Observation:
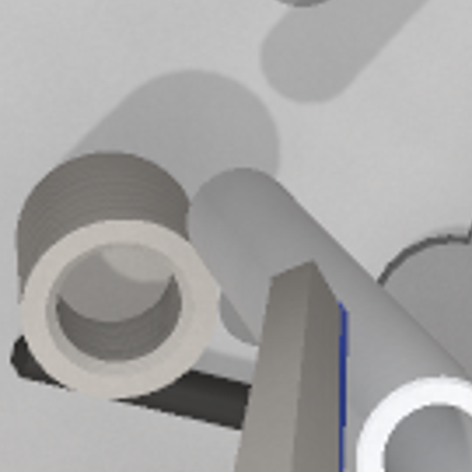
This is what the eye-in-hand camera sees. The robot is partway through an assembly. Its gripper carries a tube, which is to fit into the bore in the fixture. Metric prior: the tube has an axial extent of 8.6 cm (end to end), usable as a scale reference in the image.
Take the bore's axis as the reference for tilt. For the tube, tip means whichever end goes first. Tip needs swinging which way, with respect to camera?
Toward the camera.
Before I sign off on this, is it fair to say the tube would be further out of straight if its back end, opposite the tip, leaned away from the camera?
No
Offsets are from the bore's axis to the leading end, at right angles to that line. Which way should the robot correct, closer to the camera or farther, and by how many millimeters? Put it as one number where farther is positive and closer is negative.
+8.8 mm
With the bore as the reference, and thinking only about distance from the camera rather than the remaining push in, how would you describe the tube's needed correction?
Further from the camera
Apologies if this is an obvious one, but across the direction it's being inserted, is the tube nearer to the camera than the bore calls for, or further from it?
nearer
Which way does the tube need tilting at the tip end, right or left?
Right
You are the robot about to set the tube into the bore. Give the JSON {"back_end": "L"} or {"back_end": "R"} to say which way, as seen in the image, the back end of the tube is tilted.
{"back_end": "R"}
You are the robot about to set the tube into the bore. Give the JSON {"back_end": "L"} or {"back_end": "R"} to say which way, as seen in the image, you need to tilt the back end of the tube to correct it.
{"back_end": "L"}
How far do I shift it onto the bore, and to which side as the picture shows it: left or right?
17.8 mm to the left
